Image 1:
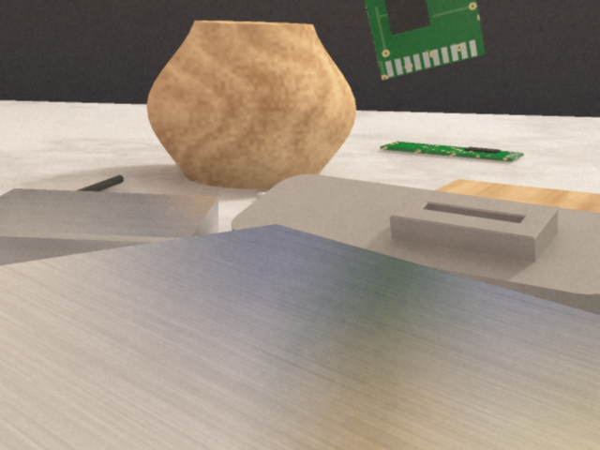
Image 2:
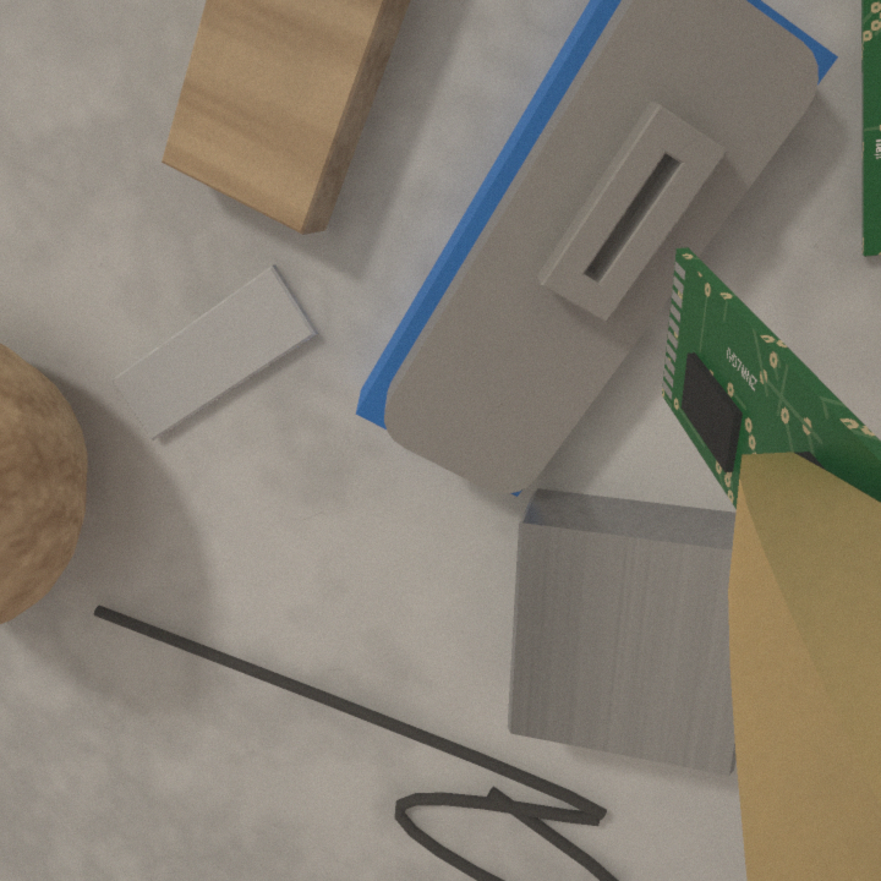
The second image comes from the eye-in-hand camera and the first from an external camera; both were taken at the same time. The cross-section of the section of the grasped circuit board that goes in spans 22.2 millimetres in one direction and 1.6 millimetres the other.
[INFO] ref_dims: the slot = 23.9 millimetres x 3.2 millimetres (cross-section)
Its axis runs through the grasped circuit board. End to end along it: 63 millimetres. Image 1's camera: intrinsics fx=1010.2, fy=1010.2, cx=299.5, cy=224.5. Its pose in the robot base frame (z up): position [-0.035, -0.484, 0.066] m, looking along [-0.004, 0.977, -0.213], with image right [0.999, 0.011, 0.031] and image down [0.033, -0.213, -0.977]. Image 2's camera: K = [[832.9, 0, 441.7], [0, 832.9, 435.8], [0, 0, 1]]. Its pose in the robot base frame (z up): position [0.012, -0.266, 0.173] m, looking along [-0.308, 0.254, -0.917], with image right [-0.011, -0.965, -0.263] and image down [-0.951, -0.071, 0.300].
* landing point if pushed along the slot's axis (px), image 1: (444, 213)
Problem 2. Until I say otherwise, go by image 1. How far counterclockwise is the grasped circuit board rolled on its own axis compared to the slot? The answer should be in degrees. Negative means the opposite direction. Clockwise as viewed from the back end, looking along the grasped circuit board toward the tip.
34
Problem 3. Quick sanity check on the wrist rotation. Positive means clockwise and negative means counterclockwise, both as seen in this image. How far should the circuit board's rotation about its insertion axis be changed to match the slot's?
34°
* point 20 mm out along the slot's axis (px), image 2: (657, 250)
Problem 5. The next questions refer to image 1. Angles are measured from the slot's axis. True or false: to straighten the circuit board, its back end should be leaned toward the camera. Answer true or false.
false
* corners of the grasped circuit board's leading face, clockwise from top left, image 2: (675, 247), (687, 246), (671, 393), (661, 394)
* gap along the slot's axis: 35 mm
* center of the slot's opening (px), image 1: (472, 211)
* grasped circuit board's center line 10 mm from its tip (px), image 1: (424, 23)
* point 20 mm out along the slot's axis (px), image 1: (466, 130)
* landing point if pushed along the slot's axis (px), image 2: (624, 256)
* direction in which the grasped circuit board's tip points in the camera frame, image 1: [0.24, 0.81, 0.54]
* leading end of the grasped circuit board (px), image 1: (432, 66)
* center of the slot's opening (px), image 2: (631, 220)
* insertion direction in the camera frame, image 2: [0.00, -0.46, 0.89]
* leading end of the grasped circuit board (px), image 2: (673, 324)
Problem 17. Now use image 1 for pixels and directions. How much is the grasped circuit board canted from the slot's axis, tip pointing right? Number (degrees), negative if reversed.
5
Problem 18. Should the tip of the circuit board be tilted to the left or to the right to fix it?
The tip should be tilted to the left.
